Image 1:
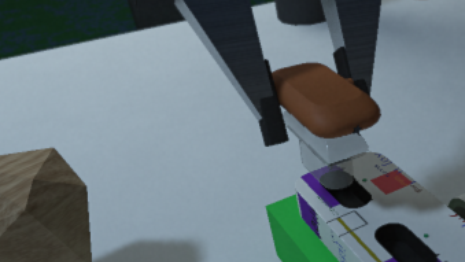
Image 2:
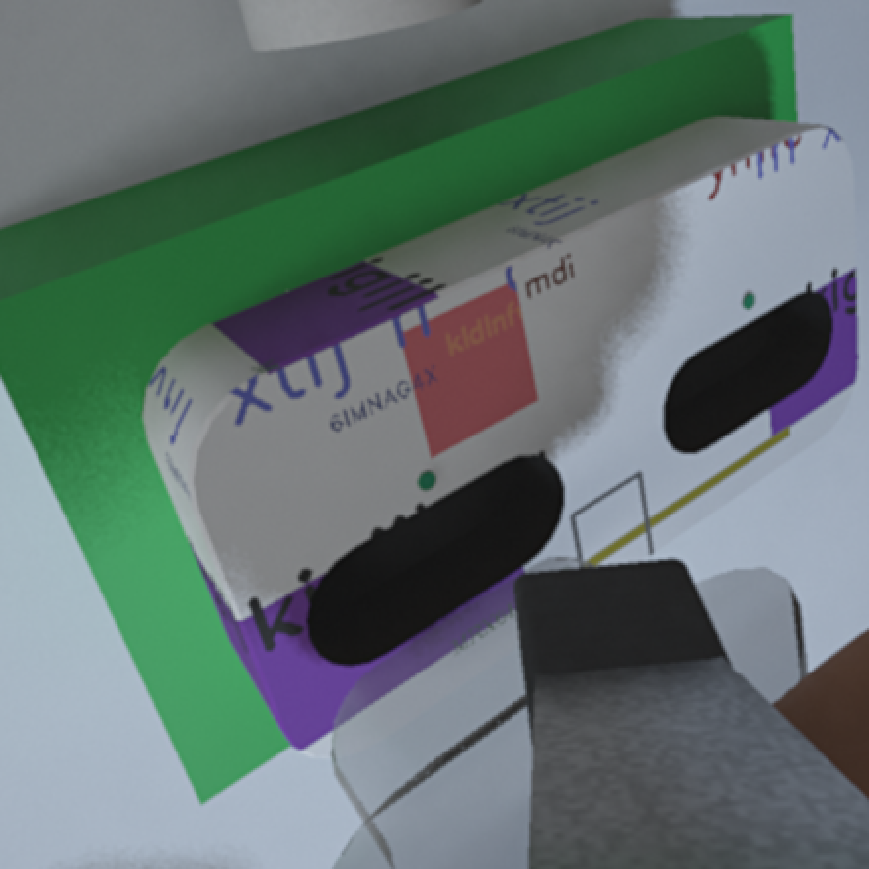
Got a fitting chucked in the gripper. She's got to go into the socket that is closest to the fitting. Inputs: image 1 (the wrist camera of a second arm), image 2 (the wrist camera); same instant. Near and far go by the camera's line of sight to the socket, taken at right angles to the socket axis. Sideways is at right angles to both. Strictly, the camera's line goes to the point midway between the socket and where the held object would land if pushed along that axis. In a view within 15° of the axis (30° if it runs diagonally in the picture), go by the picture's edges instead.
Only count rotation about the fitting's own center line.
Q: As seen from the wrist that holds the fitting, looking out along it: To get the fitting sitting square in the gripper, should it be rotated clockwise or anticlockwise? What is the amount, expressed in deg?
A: Clockwise, 8°
